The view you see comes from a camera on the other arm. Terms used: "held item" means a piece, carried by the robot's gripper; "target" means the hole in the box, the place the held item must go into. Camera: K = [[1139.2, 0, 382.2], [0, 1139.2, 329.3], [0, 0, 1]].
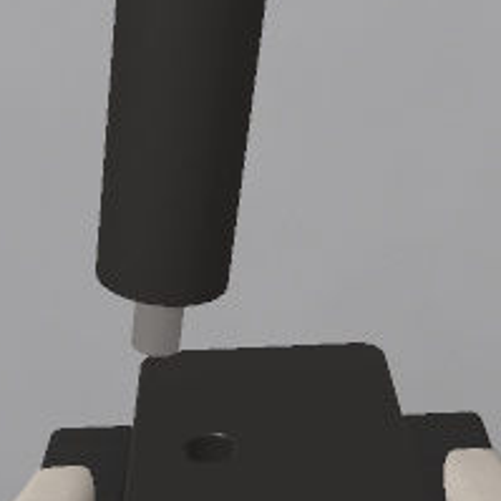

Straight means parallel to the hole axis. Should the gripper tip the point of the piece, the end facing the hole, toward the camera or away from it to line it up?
Toward the camera

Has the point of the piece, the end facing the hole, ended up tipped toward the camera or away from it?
Away from it

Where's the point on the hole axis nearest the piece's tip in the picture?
(203,342)

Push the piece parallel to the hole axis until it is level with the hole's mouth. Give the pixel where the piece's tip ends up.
(164,450)

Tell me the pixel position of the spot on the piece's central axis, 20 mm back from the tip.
(181,95)

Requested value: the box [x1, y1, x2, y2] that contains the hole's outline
[183, 433, 235, 461]

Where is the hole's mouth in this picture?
(209,447)

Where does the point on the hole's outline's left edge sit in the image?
(183,449)

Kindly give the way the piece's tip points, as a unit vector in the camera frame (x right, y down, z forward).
[-0.18, 0.88, 0.45]

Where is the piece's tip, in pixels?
(155,345)

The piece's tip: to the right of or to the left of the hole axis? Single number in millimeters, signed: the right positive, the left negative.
-3.7

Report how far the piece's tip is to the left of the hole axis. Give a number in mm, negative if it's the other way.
+3.7
